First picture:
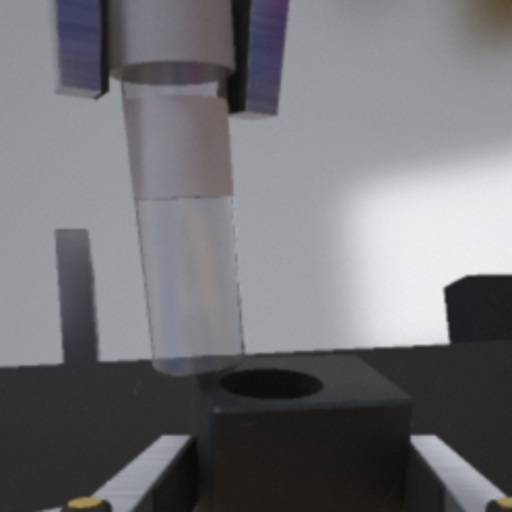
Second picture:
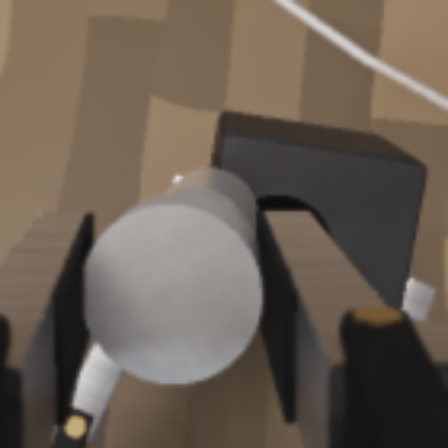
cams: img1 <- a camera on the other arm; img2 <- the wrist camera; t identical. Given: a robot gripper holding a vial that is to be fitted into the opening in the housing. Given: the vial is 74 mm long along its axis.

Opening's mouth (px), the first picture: (271, 382)
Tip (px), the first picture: (199, 365)
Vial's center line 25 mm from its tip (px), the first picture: (189, 253)
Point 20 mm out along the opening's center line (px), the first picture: (274, 295)
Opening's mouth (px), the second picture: (277, 248)
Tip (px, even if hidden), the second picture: (209, 216)
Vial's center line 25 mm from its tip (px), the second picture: (200, 235)
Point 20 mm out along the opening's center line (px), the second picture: (284, 272)
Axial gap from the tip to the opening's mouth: 3 mm
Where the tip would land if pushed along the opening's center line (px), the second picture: (209, 213)
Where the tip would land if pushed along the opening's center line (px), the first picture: (199, 378)

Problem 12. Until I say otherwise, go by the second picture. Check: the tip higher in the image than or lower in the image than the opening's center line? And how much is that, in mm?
Higher, 8 mm

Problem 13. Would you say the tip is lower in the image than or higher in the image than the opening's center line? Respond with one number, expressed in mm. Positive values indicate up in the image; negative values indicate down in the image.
8

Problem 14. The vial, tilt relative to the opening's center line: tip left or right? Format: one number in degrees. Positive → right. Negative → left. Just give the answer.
4

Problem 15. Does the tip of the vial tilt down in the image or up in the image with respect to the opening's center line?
Down

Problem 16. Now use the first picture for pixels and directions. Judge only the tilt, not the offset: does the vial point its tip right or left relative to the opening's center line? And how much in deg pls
Right, 5 deg

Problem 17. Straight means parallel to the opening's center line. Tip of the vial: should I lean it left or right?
Left.

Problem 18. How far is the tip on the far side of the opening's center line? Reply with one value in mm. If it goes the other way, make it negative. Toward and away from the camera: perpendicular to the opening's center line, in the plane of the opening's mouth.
3

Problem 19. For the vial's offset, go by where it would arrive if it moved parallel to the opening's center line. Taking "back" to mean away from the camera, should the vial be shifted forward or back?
forward
